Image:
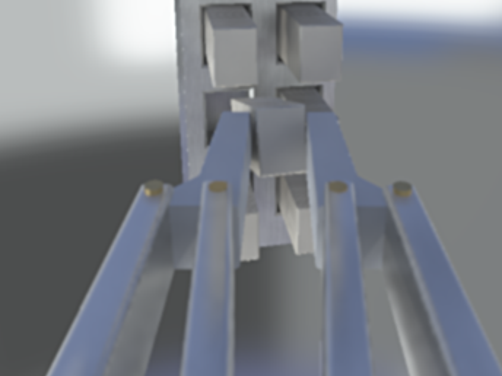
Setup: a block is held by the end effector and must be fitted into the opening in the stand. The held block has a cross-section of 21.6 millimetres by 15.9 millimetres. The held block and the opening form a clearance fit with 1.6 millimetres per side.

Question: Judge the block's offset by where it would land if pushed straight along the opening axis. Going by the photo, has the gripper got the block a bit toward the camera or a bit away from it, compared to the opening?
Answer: A bit toward the camera, 1.1 mm.

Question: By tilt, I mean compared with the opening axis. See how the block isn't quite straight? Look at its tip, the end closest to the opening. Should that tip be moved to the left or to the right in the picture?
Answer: Right

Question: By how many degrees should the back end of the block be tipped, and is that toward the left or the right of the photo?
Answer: 7°, toward the left.

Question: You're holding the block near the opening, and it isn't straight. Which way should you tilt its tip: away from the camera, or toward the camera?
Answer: toward

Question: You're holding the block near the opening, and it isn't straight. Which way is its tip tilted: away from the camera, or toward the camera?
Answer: away

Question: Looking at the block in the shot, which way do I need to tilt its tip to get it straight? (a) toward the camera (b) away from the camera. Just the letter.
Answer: a

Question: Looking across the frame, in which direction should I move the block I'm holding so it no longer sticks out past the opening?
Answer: To the left.

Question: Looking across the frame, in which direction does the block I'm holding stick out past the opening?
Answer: To the right.

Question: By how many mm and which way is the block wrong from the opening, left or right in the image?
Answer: 8.8 mm right
